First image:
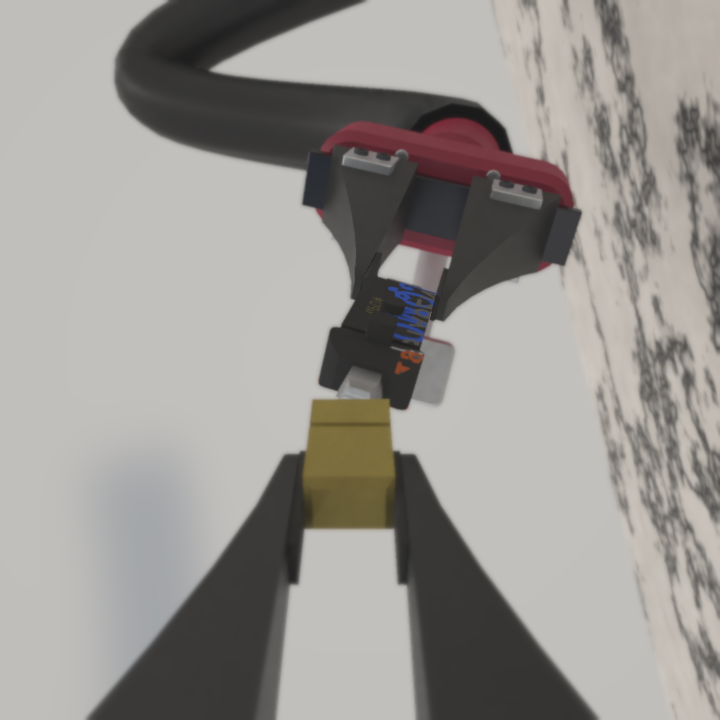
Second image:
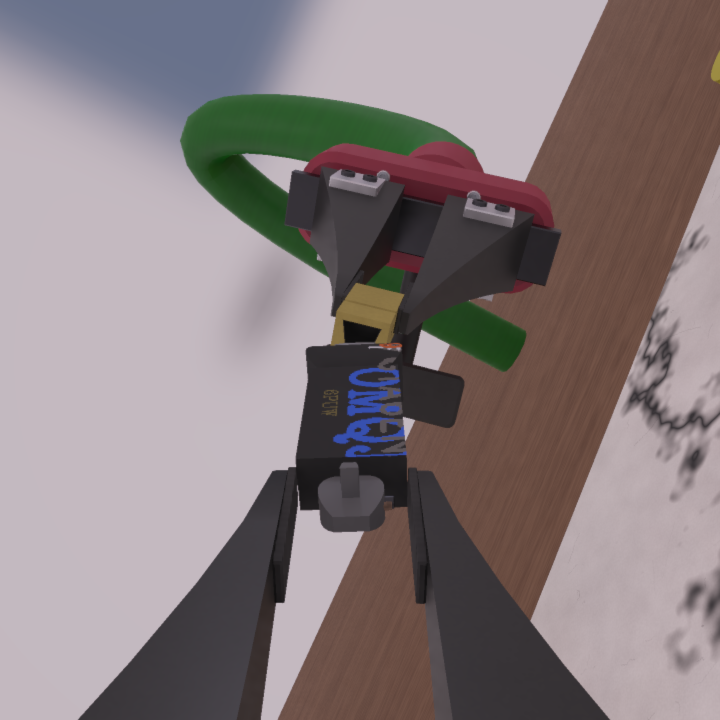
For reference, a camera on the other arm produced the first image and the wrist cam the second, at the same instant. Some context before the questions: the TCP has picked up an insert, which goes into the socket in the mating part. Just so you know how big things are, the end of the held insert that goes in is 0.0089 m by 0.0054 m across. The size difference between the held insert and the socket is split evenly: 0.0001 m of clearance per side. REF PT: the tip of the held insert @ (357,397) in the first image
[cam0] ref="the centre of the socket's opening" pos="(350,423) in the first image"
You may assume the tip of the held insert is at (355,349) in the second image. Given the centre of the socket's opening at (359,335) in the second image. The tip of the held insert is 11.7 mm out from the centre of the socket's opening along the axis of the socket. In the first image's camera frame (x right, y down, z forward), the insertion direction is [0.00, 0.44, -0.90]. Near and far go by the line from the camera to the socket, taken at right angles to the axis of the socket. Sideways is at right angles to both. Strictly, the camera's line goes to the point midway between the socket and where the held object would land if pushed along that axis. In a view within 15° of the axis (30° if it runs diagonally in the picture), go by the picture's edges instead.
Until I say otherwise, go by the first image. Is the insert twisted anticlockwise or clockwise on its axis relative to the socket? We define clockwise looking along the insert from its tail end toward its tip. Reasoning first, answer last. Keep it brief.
Across its tip, its midline runs from (343,393) to (372,401)
Matched to the socket, that would run from (343,396) to (372,398)
So it's rolled about 13° anticlockwise
Final answer: anticlockwise
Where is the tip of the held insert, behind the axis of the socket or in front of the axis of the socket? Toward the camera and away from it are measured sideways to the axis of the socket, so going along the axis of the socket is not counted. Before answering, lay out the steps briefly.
Tip at (357,397), socket at (350,423)
Gap along the axis ≈ 11.7 mm
Pushed straight in, it lands at (357,430)
Its miss has a component of 6.8 px away from the viewer
Scale that way ≈ 4.98 px/mm
Offset = 6.8 / 4.98 = 1.4 mm
Final answer: behind
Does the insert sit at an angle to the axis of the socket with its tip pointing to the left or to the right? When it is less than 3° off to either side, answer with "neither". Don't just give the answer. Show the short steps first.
Tip at (357,397)
50 mm back along its center line: (397,304)
If it were straight, that would be at (358,300)
The difference has a component of 38.7 px to the right
At about 4.03 px/mm, that's 38.7 / 4.03 = 9.6 mm
Its tail end leans asin(9.6 / 50) = 11° that way, so its tip points to the left
Final answer: left
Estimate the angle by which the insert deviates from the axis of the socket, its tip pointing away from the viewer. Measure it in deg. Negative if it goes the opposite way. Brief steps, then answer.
Tip at (357,397)
50 mm back along its center line: (397,304)
If it were straight, that would be at (358,300)
The difference has a component of 1.4 px away from the viewer
At about 3.77 px/mm, that's 1.4 / 3.77 = 0.4 mm
Its tail end leans asin(0.4 / 50) = 0° that way
Final answer: 0
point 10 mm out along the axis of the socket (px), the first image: (351,395)
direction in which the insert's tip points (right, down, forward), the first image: [-0.19, 0.42, -0.89]
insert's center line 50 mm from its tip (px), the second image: (352,476)
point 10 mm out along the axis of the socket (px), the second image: (351,351)
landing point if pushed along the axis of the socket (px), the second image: (365,331)
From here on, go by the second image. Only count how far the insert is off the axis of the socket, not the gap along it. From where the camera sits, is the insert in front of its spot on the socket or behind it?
in front
